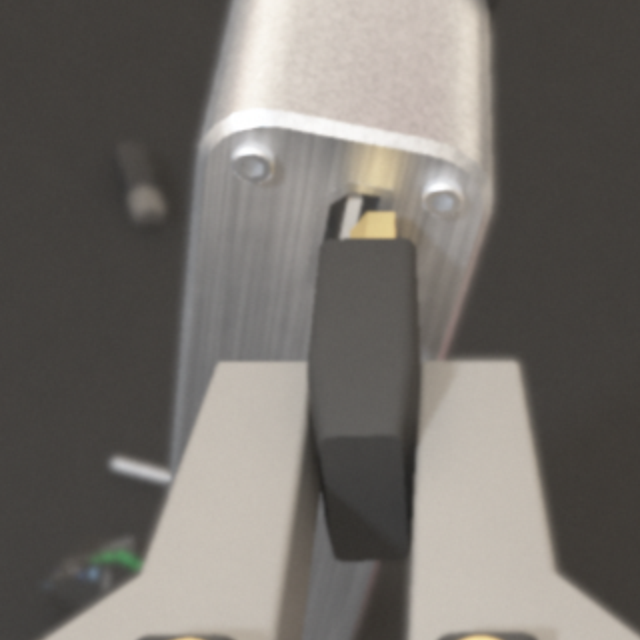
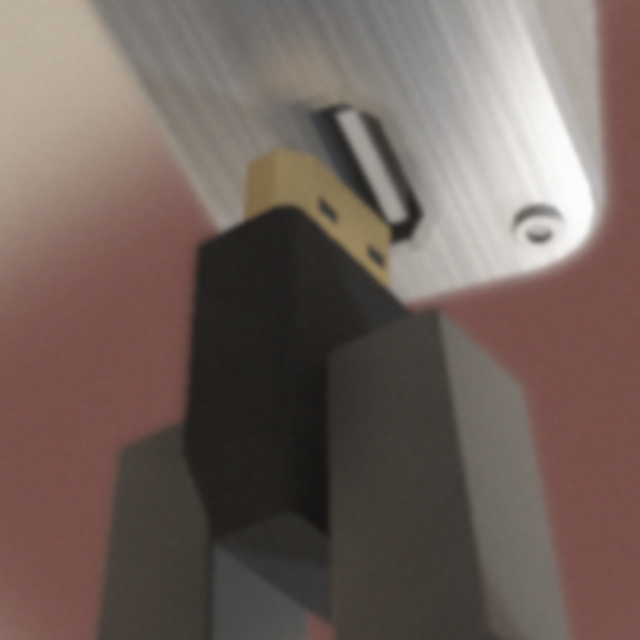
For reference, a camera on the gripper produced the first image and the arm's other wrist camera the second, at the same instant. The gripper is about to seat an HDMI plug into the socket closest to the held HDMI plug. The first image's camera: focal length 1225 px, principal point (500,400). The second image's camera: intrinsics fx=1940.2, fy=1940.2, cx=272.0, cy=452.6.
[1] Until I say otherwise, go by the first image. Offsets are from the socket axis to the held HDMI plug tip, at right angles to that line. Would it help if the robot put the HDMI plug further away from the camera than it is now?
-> No
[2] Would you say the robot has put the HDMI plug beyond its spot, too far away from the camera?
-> Yes
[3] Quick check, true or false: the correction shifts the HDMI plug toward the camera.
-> True
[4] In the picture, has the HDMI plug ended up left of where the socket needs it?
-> No
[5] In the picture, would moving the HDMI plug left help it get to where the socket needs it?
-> Yes
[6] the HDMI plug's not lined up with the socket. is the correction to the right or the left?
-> to the left
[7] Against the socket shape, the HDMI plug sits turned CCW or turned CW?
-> CCW
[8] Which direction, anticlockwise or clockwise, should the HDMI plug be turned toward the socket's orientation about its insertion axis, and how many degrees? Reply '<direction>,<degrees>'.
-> clockwise,13
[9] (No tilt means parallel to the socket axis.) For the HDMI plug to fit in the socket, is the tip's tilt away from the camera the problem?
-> Yes
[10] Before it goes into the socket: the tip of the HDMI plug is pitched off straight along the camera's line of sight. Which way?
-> Away from the lens
